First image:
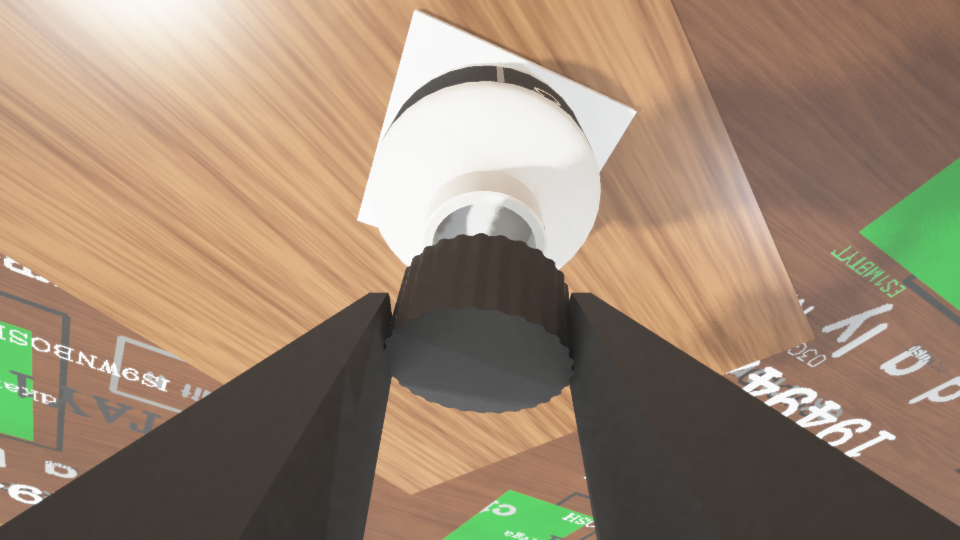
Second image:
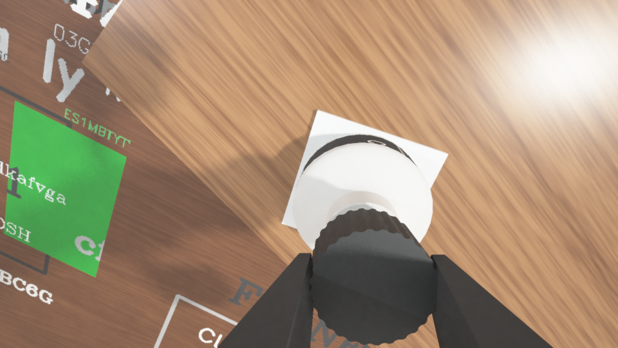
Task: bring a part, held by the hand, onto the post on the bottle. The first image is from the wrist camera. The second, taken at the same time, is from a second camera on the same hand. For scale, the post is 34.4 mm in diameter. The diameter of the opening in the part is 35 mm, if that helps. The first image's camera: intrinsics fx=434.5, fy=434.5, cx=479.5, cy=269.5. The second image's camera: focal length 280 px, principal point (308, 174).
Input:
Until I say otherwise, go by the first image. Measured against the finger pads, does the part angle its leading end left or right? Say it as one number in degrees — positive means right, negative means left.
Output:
5
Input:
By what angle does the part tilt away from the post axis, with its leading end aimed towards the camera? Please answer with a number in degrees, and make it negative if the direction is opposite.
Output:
9
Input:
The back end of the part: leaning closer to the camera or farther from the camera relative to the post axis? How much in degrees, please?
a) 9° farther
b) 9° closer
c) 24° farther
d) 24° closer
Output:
a
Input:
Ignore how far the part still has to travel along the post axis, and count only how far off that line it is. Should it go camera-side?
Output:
Yes.
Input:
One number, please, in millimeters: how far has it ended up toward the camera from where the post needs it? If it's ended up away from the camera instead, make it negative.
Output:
-2 mm
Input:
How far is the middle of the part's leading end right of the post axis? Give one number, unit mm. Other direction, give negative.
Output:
0
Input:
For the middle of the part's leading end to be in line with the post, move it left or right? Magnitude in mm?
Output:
0 mm
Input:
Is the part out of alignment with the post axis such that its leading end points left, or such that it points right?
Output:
Right
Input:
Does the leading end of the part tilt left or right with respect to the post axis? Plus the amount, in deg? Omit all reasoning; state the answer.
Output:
Right, 4°
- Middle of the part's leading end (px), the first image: (484, 296)
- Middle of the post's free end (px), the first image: (483, 249)
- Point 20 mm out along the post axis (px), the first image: (483, 297)
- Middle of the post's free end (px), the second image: (363, 238)
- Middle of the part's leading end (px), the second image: (364, 258)
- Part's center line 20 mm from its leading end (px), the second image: (373, 289)
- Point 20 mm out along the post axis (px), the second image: (366, 267)
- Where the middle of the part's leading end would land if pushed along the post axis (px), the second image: (362, 234)
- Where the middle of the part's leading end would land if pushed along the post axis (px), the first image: (485, 255)
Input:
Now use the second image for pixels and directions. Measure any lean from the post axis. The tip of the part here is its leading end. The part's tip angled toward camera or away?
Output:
away
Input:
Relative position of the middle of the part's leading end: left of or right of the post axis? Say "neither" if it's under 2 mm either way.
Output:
neither
